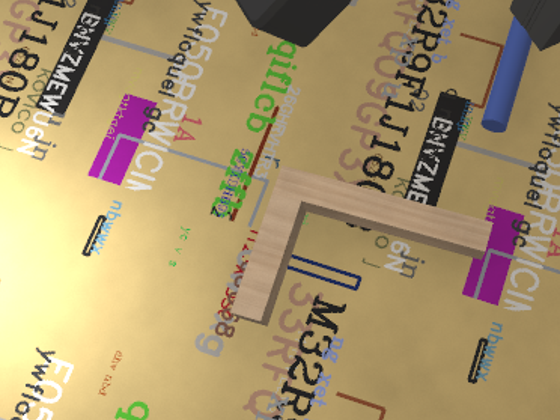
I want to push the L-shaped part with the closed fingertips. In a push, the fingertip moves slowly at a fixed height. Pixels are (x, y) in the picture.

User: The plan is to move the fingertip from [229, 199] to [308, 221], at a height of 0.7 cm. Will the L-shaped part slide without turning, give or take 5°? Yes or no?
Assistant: Yes
